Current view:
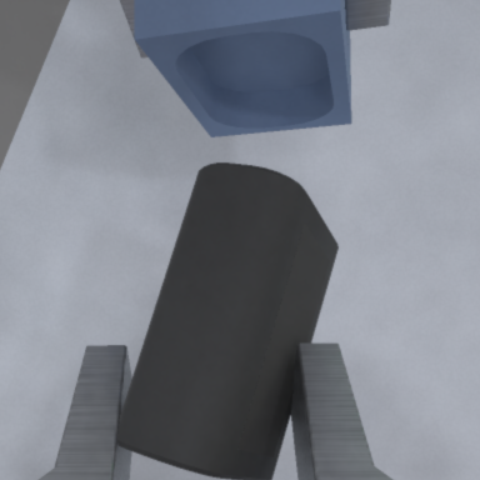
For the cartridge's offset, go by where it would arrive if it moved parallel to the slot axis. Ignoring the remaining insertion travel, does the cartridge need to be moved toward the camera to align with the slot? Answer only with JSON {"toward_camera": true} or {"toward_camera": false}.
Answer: {"toward_camera": true}

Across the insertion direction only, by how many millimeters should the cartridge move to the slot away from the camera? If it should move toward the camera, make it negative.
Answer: -1.0 mm

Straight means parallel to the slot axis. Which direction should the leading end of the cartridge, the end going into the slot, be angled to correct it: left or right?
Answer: left

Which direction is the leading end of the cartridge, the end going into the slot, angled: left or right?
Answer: right

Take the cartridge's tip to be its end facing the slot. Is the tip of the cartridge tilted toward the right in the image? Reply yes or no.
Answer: yes

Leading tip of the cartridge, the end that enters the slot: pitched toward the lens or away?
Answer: Away

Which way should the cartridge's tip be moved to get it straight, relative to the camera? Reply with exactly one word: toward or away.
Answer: toward

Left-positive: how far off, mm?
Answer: -2.1 mm

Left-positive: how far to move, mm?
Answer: 2.1 mm

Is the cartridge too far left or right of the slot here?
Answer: right

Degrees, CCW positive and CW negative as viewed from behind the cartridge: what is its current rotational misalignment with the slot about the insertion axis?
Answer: 11°

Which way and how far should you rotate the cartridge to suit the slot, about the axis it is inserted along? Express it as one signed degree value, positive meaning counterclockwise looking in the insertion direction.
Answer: -11°

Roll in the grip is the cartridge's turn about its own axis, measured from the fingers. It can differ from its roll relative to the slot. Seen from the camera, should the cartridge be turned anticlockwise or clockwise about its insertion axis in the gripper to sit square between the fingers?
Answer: Clockwise
